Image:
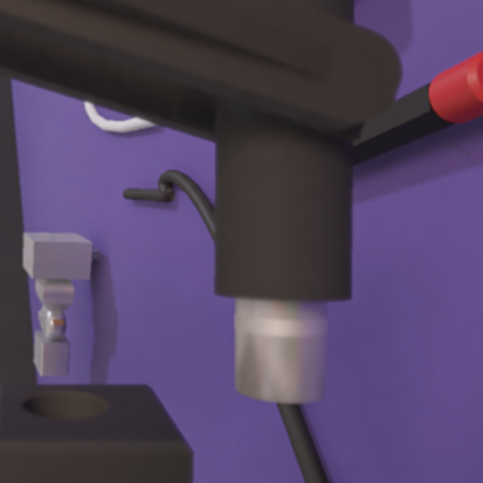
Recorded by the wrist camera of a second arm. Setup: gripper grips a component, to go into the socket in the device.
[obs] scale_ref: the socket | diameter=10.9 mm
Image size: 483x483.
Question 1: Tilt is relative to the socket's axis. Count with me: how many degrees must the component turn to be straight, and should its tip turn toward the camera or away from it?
4 degrees, away from the camera.
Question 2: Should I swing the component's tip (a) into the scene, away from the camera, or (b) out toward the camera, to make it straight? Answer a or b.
a
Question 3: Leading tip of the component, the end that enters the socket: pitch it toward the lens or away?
Away
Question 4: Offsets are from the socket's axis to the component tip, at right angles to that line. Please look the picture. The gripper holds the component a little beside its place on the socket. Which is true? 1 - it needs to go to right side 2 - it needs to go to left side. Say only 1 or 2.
2
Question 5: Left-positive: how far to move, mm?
26.6 mm
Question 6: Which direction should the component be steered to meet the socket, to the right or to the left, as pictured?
It should be steered to the left.
